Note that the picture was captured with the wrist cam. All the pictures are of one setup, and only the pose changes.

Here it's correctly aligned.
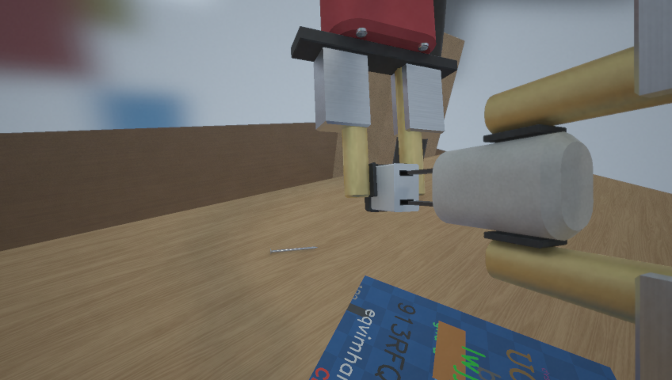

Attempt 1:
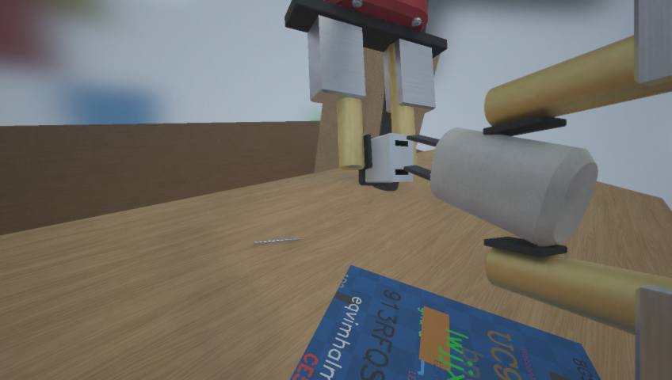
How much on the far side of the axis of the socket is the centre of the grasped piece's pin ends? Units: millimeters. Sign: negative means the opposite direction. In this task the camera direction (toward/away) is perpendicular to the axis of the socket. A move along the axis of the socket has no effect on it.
-2.3
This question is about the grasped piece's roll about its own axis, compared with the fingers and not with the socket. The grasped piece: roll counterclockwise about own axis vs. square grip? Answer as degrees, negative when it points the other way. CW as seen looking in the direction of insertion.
8.2
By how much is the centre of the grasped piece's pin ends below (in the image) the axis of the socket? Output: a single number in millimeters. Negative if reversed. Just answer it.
-1.7
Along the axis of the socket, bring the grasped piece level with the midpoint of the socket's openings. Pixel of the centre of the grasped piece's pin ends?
[397, 154]

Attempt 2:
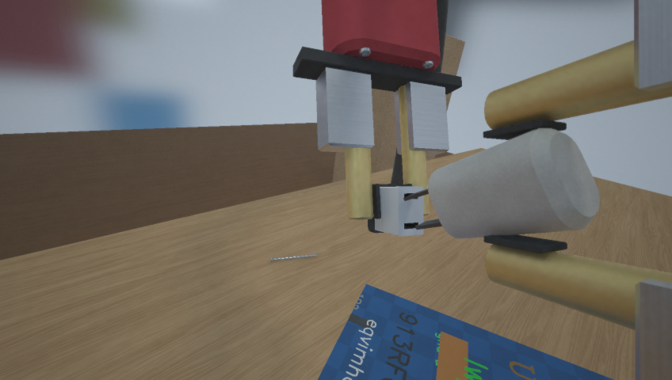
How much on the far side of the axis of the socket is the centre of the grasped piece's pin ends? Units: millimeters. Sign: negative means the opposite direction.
-0.3
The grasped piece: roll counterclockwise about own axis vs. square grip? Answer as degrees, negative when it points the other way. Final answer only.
17.8
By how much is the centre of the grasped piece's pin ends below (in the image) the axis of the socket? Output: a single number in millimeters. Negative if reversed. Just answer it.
0.0
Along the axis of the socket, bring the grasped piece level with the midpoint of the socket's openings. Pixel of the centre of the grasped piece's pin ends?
[410, 210]

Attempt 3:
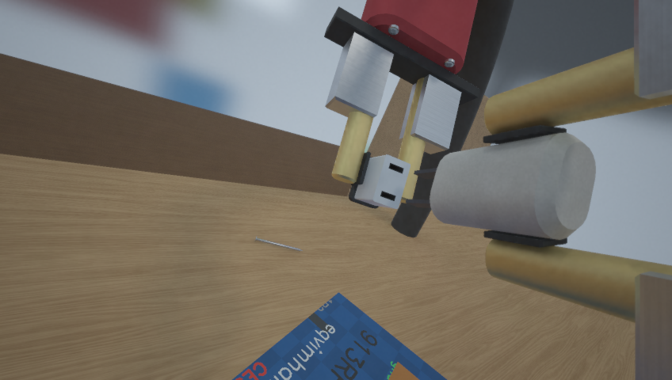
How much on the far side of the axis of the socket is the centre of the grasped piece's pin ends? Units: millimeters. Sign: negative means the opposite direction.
7.8
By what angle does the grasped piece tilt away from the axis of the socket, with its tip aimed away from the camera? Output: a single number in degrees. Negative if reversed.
-1.5
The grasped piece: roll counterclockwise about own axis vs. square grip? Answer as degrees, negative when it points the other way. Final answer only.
-20.0
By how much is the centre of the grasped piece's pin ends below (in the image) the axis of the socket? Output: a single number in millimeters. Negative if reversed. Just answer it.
2.8
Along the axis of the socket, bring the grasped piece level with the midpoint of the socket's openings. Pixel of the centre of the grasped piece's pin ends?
[407, 188]

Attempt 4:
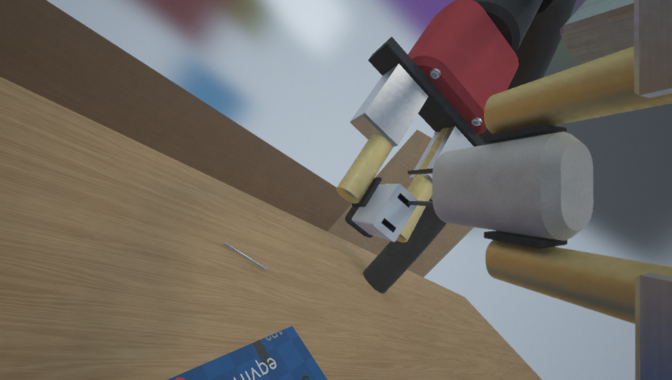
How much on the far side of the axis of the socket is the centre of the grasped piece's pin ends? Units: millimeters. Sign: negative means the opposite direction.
7.5
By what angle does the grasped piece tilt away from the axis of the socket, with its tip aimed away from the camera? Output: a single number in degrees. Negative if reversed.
0.0
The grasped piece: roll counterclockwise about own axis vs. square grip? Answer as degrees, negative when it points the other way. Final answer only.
0.0
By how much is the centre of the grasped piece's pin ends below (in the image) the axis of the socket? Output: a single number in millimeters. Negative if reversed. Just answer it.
-10.9
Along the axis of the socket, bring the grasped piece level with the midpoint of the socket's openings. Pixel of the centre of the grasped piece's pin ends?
[412, 187]
